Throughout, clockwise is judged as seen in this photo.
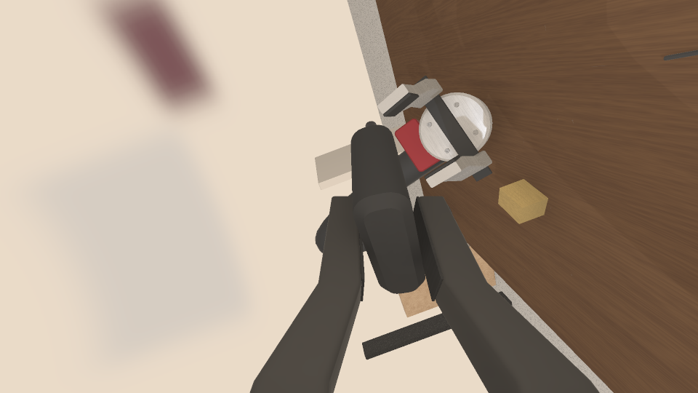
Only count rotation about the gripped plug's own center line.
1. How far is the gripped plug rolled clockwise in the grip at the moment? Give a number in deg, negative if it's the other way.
-16.5

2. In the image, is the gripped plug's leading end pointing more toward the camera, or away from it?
Away

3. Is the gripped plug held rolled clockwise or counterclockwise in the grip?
Counterclockwise
